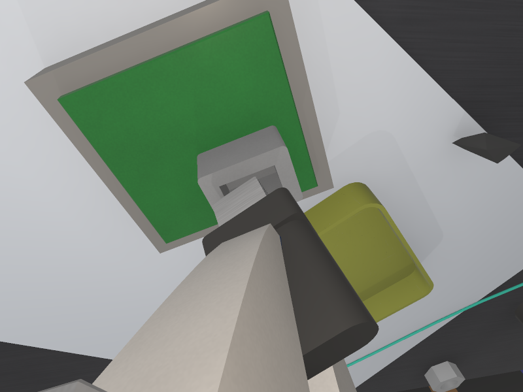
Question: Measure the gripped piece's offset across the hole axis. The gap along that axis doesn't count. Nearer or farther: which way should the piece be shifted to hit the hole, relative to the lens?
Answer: Nearer
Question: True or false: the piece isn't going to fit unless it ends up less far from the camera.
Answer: True
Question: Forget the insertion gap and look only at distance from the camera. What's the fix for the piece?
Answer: Move it toward the camera.
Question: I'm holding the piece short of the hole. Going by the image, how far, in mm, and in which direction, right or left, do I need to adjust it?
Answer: 5.5 mm, right
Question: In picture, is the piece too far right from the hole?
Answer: No
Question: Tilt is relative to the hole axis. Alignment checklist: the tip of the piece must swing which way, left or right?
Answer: right
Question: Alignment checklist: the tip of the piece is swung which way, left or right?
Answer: left
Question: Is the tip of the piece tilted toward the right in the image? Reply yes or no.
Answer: no
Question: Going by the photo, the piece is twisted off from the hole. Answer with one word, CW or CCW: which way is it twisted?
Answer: CCW
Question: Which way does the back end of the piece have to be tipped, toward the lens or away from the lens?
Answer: Toward the lens
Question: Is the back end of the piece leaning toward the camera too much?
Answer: No
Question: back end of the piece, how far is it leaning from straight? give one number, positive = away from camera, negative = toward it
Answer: +4.3°
